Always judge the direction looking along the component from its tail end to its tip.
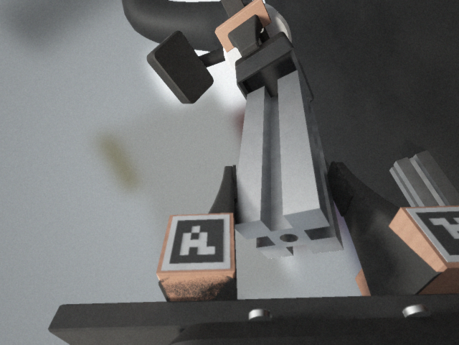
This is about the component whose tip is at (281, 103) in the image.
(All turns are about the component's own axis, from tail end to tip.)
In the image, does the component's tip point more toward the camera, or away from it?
Away
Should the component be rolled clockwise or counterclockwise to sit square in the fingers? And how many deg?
30° clockwise
